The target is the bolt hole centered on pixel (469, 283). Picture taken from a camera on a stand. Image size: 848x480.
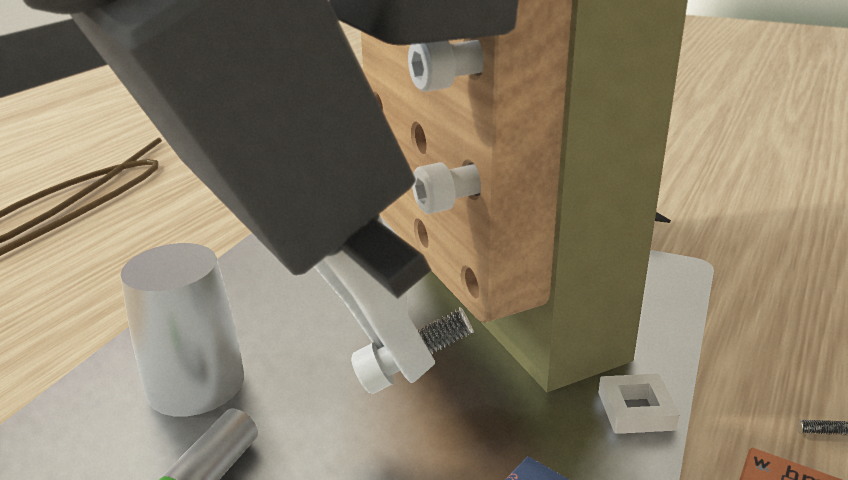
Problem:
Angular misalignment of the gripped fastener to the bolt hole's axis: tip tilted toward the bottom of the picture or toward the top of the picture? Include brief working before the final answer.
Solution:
Tip at [467, 319]
30 mm back along its center line: [388, 360]
If it were straight, that would be at [385, 344]
The difference has a component of 17.3 px toward the bottom of the picture
At about 3.05 px/mm, that's 17.3 / 3.05 = 5.7 mm
Its back end leans asin(5.7 / 30) = 11° that way, so its tip points toward the top of the picture
=> Up
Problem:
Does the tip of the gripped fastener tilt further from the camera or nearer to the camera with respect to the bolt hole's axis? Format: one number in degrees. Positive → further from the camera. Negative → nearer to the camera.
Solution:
-27
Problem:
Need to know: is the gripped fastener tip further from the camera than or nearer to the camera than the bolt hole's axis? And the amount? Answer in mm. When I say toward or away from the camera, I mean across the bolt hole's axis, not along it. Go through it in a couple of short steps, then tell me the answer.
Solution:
Tip at [467, 319], bolt hole at [469, 283]
Gap along the axis ≈ 9.0 mm
Pushed straight in, it lands at [490, 312]
Its miss has a component of 11.8 px nearer to the camera
Scale that way ≈ 1.19 px/mm
Offset = 11.8 / 1.19 = 9.9 mm
=> 9.9 mm nearer
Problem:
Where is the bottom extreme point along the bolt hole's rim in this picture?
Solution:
[474, 299]
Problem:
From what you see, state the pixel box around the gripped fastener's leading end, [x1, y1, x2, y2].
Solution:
[460, 307, 473, 332]
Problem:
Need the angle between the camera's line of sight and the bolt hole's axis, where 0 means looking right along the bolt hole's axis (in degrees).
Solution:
66
